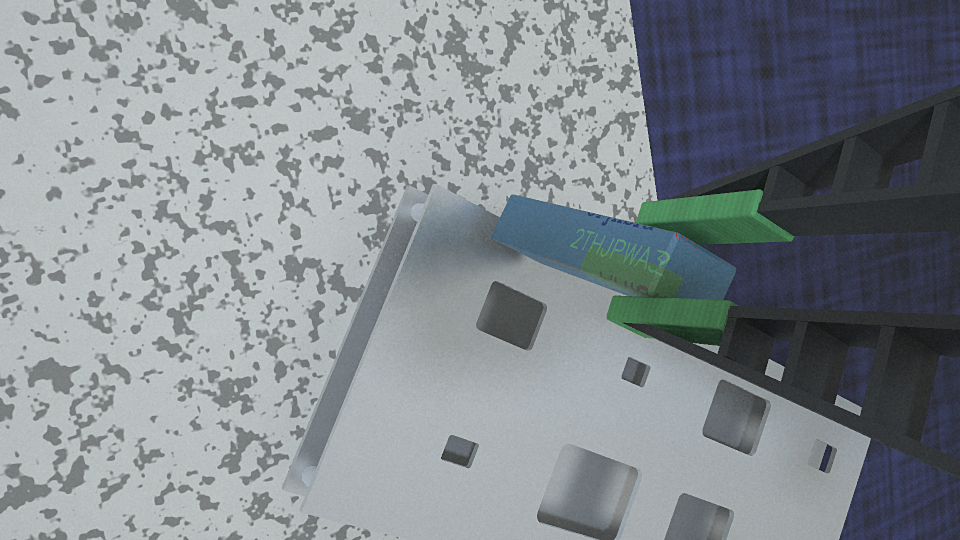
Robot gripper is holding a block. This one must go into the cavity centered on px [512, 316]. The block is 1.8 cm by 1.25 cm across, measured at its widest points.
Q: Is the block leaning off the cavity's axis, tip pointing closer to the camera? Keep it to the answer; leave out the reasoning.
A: no
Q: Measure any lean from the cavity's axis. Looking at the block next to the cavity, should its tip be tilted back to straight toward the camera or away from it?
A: Its tip should be tilted back toward the camera.
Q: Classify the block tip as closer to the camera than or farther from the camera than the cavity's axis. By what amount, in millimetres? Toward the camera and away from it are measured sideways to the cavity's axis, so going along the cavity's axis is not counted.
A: 3.2 mm closer
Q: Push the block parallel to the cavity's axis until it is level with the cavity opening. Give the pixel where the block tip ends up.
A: (515, 228)
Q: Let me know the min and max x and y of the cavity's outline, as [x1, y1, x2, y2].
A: [474, 279, 548, 352]
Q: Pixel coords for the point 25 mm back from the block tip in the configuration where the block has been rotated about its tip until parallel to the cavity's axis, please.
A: (584, 232)
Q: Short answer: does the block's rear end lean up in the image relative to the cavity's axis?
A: no
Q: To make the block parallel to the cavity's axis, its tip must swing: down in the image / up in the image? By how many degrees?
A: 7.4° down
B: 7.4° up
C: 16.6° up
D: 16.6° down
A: A
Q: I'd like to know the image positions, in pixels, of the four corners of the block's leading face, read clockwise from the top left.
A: (511, 196), (558, 223), (541, 260), (492, 235)
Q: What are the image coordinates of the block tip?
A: (526, 229)
